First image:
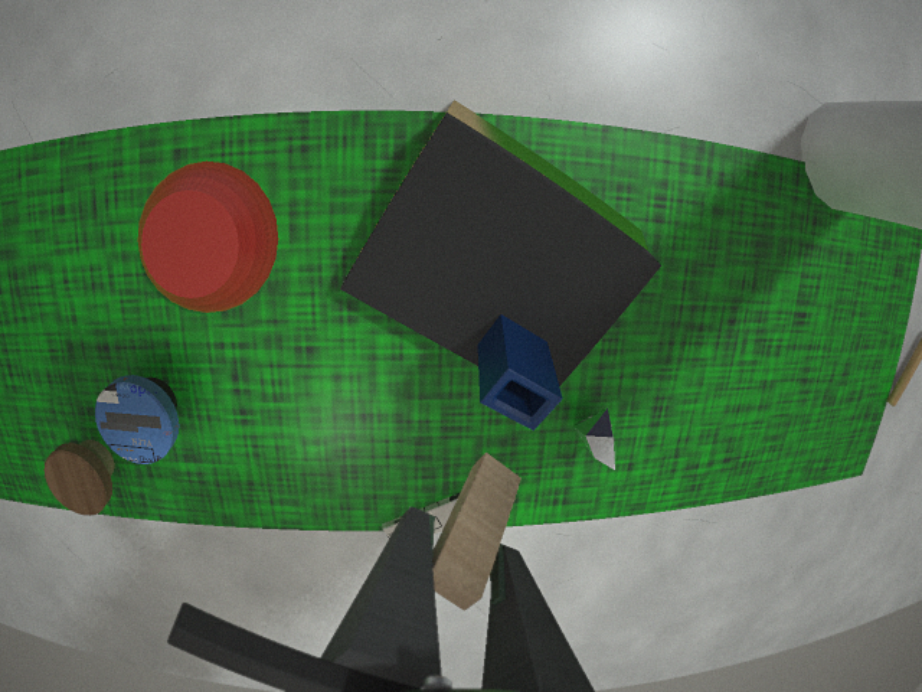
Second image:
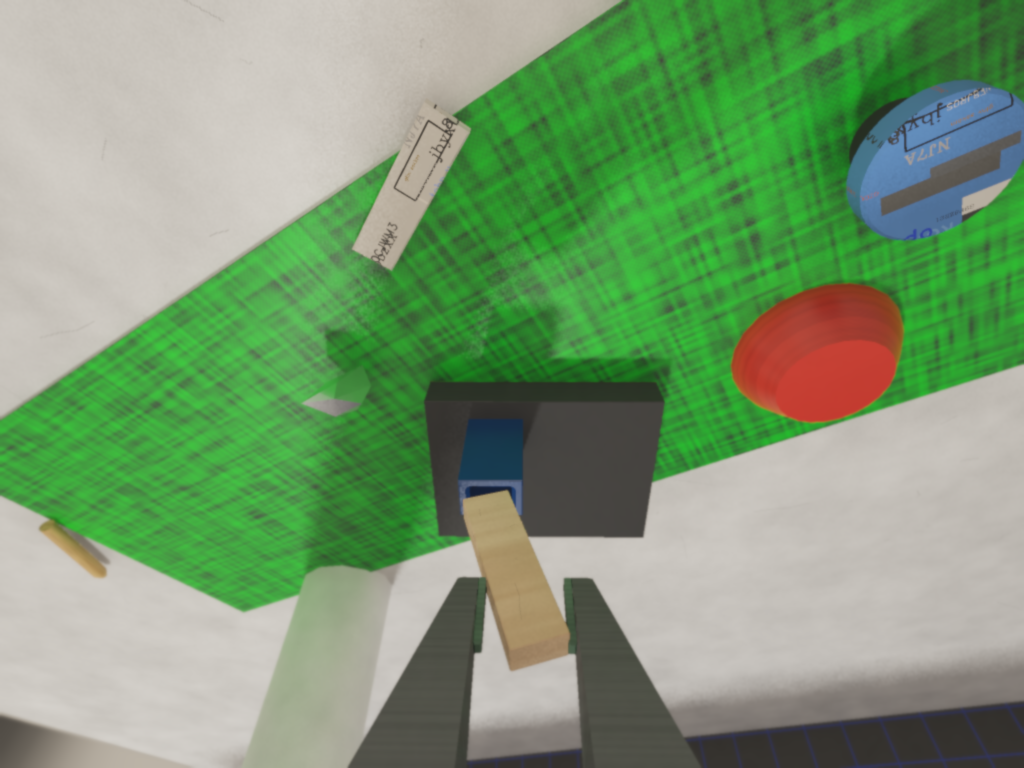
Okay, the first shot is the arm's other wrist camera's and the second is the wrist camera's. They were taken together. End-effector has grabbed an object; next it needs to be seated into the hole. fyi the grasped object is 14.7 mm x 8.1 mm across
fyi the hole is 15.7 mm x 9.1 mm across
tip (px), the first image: (496, 472)
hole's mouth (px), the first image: (521, 401)
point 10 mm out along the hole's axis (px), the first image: (524, 419)
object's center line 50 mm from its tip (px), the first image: (453, 580)
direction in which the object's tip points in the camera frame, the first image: [0.28, -0.34, 0.90]
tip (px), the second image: (486, 504)
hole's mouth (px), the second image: (490, 498)
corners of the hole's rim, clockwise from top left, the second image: (468, 488), (511, 489), (512, 508), (470, 507)
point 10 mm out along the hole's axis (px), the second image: (489, 518)
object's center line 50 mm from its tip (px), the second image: (535, 640)
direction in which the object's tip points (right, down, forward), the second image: [-0.29, -0.45, 0.85]
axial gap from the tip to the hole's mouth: 20.8 mm
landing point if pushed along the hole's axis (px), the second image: (490, 463)
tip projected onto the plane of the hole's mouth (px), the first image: (494, 432)

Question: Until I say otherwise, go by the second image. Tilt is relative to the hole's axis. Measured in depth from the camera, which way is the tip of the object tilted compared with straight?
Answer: Away from the camera

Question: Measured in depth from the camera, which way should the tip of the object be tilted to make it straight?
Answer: Toward the camera

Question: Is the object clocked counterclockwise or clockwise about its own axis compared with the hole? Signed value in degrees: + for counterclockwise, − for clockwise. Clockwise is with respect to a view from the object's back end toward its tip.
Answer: 0

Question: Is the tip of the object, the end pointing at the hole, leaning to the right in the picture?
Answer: No

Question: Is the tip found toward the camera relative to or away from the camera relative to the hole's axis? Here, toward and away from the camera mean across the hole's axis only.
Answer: toward

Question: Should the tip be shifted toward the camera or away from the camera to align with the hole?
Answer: away

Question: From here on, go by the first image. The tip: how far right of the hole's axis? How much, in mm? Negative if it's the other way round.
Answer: -10.8

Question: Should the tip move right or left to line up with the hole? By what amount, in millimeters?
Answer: right, 10.8 mm
